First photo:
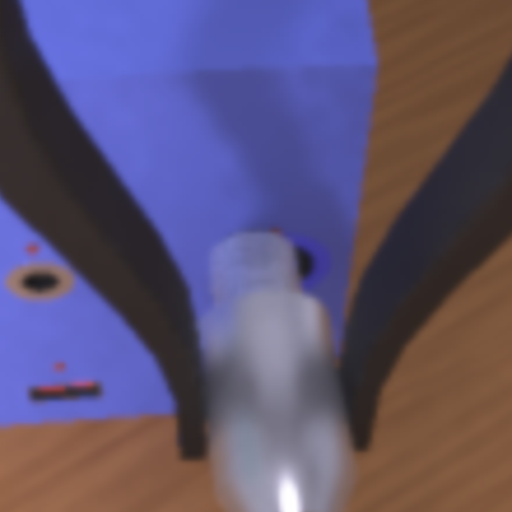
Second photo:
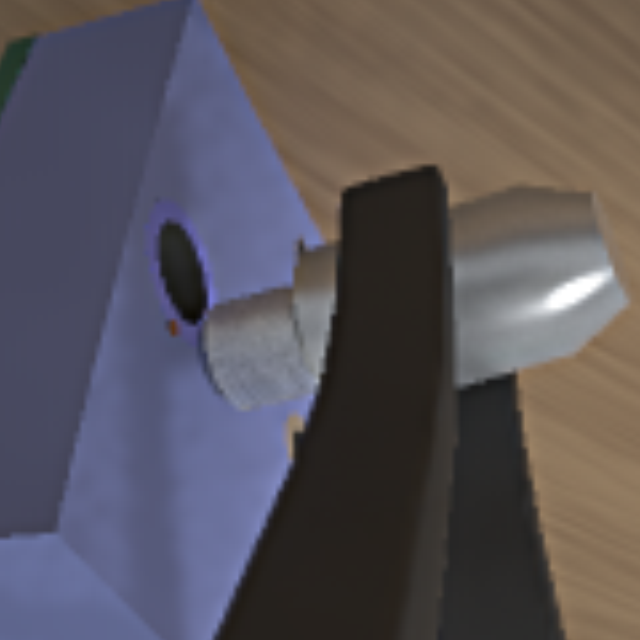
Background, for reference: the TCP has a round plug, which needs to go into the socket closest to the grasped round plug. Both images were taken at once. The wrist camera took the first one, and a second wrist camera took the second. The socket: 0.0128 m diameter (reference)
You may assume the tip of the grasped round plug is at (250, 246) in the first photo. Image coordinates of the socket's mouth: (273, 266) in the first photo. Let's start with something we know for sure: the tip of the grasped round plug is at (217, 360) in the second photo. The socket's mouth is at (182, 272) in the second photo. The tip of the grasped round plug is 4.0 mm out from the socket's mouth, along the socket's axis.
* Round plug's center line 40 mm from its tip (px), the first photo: (288, 497)
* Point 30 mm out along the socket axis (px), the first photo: (289, 441)
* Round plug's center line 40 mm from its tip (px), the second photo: (563, 263)
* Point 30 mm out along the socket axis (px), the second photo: (426, 213)
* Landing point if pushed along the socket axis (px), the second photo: (184, 366)
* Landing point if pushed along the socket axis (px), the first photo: (248, 223)
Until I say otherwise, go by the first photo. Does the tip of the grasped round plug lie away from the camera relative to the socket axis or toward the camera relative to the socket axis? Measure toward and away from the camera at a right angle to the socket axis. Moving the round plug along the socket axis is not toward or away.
Toward
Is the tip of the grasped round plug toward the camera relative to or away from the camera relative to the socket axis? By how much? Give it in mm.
Toward, 11.9 mm
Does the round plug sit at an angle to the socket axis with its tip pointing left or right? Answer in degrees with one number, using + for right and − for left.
-3.1
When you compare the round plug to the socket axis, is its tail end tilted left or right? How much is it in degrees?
Right, 3.1°
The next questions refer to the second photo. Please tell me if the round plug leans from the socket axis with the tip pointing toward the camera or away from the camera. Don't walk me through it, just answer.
Away
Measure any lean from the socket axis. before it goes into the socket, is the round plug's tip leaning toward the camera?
no
